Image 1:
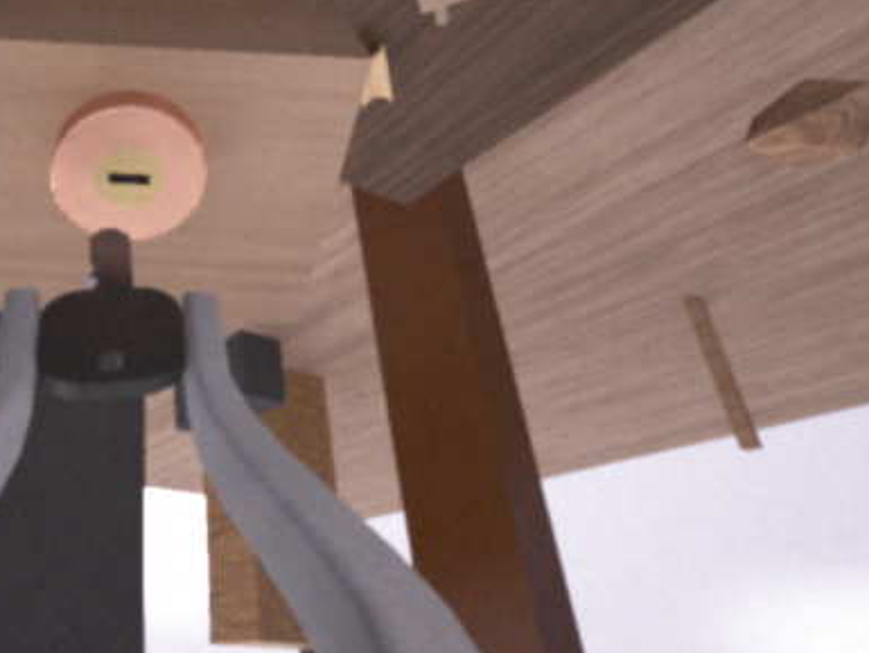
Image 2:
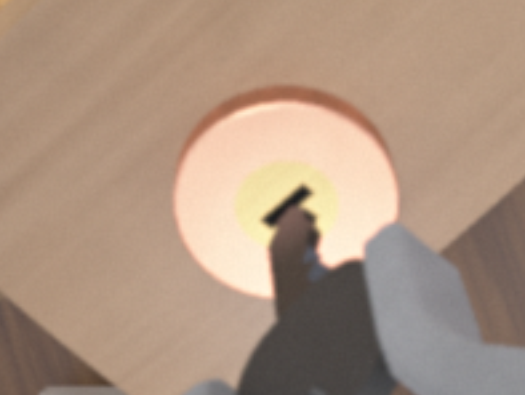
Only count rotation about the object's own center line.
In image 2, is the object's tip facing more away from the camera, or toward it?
away
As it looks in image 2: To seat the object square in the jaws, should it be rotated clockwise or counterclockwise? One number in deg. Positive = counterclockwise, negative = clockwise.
-5.3
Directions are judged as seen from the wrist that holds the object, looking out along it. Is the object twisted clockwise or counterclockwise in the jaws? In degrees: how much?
counterclockwise, 5.3°
